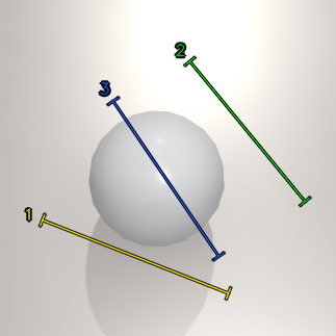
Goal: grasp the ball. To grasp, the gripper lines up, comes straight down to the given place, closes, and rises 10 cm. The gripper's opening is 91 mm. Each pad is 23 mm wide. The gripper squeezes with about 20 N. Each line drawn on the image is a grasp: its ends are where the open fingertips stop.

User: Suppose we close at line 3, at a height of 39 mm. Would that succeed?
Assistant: Yes.
